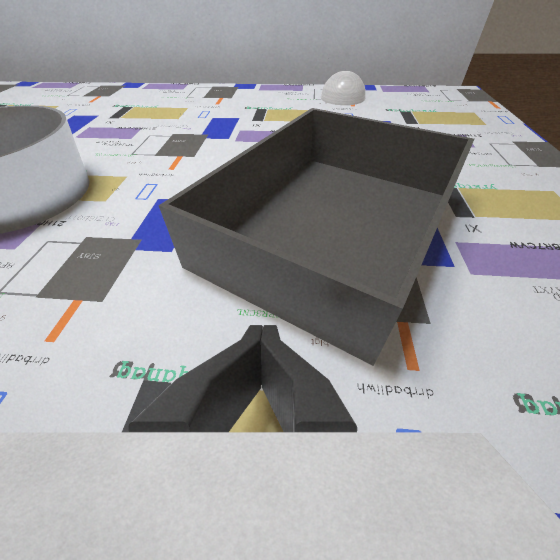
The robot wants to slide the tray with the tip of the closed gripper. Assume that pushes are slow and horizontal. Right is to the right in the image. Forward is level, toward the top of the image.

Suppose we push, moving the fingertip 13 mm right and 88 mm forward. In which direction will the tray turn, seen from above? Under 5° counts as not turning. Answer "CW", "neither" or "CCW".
CW

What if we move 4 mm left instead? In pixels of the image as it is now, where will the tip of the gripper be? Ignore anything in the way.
[254, 348]

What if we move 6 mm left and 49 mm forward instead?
[256, 273]
